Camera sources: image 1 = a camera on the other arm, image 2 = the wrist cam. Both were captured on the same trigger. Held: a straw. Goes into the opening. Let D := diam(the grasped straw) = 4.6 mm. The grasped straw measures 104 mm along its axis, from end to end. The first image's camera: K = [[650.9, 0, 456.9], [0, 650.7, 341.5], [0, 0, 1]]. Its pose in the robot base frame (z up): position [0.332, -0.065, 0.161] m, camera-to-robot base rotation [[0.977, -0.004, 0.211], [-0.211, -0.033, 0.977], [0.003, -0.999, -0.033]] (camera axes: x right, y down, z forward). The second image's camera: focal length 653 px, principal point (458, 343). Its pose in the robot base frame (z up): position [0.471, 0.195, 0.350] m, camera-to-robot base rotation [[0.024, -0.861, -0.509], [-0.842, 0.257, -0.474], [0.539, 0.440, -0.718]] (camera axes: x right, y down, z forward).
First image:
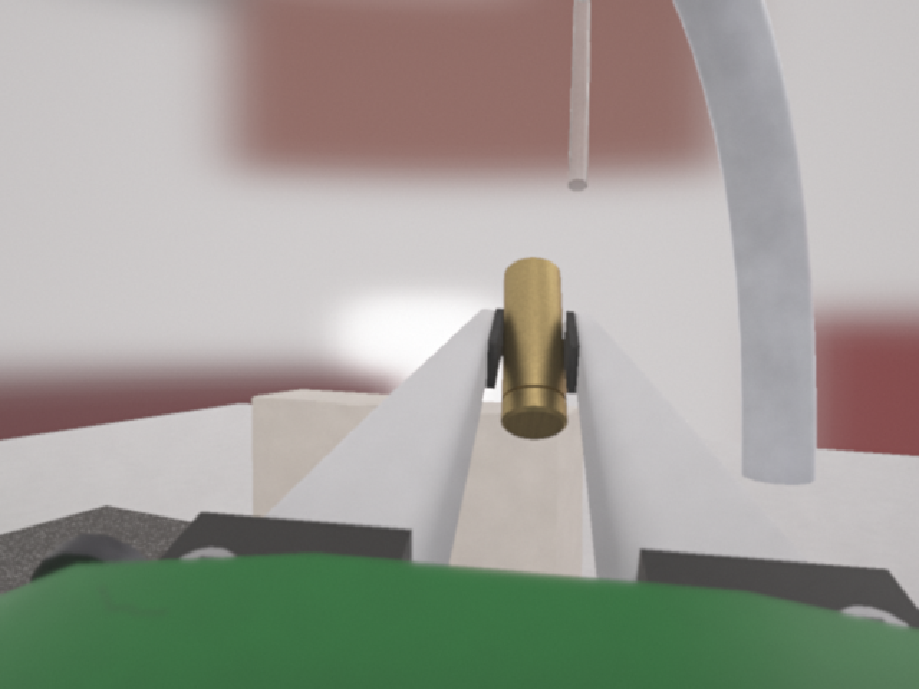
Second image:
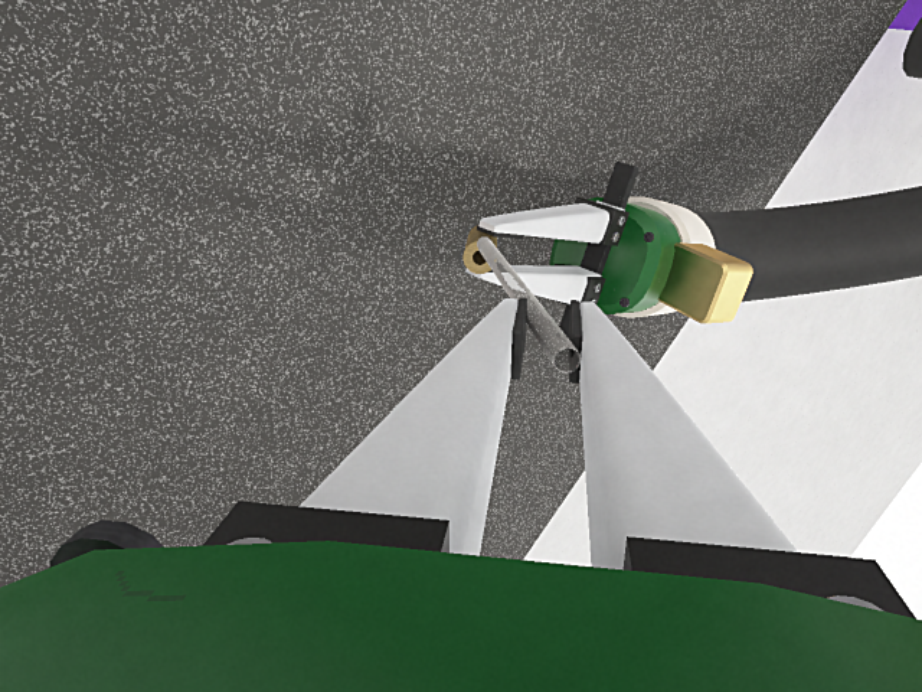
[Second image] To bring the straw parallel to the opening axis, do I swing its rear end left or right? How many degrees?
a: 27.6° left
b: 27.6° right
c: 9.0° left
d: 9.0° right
c
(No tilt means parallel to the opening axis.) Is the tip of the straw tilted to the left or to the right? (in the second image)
The tip is tilted to the left.
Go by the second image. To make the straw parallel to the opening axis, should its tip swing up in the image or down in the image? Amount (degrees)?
Up, 0.8°
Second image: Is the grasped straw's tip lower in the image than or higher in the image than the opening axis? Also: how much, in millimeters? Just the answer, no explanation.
Higher, 11.0 mm
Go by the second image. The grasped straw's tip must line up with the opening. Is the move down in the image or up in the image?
Down
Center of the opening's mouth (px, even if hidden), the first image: (532, 276)
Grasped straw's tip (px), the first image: (577, 185)
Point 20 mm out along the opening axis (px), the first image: (531, 212)
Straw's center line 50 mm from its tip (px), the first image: (581, 44)
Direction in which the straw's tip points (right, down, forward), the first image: [-0.10, 0.89, -0.45]
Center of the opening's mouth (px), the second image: (479, 257)
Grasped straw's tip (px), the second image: (484, 244)
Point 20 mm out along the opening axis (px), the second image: (477, 270)
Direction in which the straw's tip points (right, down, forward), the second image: [-0.09, -0.33, 0.94]
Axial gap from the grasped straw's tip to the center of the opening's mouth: 30.0 mm
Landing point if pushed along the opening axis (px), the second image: (486, 227)
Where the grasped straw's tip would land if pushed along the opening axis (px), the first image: (584, 279)
